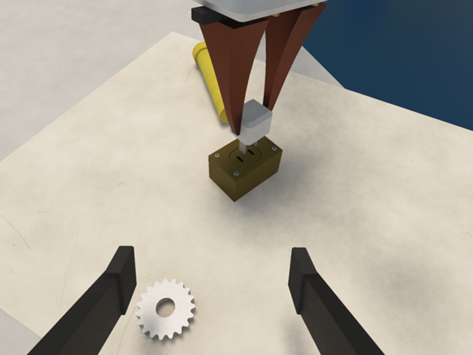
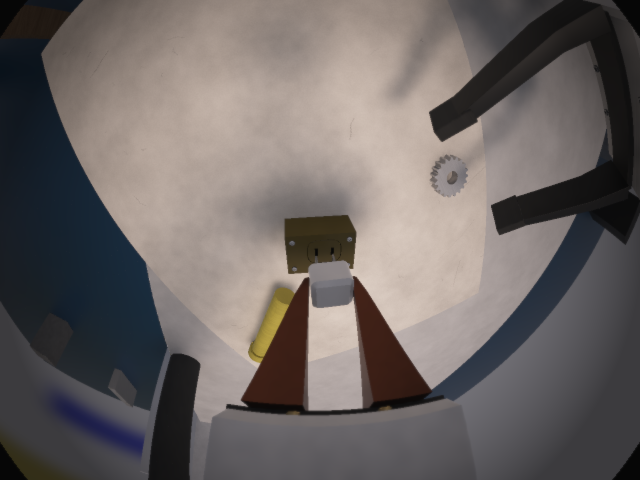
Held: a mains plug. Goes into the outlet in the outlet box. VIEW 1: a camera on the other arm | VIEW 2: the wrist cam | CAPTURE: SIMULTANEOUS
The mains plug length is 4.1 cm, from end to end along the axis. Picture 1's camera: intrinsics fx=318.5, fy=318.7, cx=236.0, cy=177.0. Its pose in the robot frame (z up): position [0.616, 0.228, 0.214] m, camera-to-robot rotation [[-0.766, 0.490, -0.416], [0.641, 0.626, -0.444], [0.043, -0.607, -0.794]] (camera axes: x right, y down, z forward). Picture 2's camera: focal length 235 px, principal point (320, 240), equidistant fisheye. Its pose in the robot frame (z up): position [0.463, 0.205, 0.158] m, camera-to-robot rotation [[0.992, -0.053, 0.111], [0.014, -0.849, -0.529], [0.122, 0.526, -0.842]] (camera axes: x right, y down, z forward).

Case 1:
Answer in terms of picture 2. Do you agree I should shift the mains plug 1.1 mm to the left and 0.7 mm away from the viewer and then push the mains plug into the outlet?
No. That move goes the wrong way. Move the mains plug 1.1 mm to the right and 0.7 mm away from the viewer. Then push it straight in.
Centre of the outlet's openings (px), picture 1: (245, 155)
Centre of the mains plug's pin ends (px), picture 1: (247, 148)
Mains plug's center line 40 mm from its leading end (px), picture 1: (251, 111)
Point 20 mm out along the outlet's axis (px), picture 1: (247, 139)
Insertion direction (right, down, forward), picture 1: [-0.04, 0.61, 0.79]
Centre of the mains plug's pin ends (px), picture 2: (324, 258)
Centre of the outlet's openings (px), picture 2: (324, 251)
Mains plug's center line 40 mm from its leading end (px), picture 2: (333, 295)
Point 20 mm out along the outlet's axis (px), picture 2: (328, 267)
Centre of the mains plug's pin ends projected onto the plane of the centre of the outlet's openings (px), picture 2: (322, 251)
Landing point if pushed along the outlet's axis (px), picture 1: (246, 155)
